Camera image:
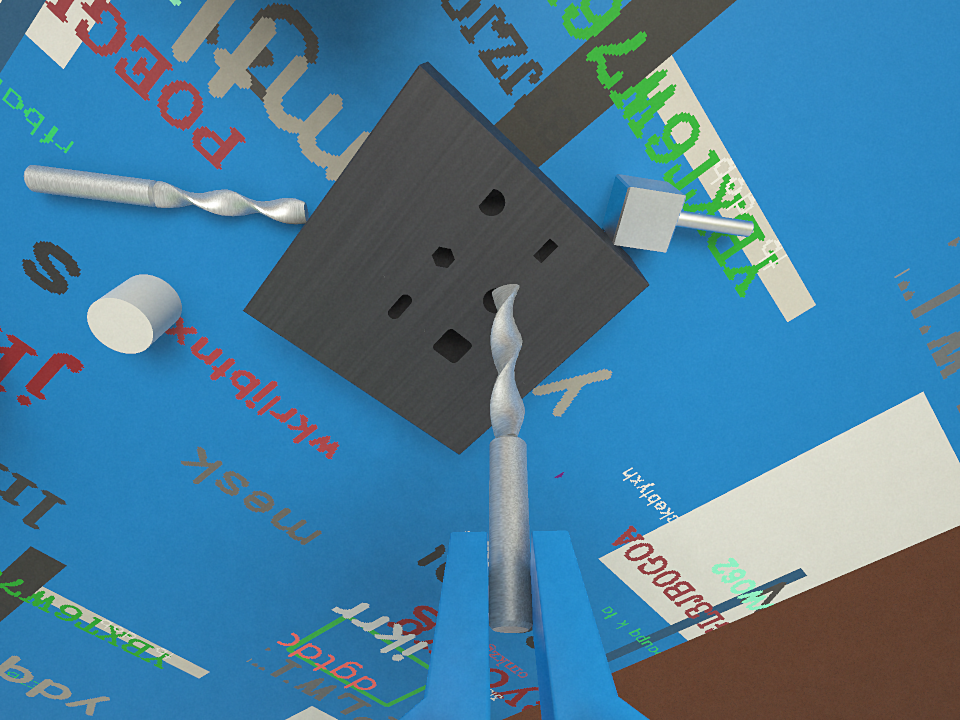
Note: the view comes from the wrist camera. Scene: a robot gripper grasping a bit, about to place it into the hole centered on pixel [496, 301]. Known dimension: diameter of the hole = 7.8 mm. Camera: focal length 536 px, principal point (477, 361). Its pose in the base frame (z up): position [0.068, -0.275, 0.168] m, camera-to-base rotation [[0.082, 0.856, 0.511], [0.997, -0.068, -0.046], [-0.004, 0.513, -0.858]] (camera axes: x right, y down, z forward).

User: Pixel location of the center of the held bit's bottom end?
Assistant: (505, 289)
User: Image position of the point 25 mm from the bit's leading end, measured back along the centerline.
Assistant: (506, 371)
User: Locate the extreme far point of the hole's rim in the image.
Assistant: (497, 313)
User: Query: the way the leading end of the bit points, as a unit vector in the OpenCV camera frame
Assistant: [0.02, -0.81, 0.59]
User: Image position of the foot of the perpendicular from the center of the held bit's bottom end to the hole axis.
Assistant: (497, 320)
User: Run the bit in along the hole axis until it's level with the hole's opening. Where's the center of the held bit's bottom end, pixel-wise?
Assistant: (503, 272)
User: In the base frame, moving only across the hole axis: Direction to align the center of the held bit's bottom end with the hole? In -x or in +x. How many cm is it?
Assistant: 0.84 cm +x
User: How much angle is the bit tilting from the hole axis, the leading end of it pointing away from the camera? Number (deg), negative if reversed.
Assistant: -22.8
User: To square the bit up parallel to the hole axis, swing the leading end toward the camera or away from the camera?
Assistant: away
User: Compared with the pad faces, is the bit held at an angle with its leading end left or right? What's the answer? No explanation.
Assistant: right
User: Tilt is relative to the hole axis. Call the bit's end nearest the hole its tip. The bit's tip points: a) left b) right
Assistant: b
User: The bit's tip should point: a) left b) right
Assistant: a
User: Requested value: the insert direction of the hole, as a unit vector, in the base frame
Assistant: [0.00, 0.00, -1.00]
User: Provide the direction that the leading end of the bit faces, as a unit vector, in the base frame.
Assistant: [-0.39, 0.05, -0.92]
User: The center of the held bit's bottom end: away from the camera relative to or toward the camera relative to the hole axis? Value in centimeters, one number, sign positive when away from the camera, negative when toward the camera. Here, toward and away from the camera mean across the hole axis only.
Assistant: -0.83
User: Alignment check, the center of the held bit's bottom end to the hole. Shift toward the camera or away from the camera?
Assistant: away
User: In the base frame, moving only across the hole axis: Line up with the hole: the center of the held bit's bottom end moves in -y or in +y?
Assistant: -y
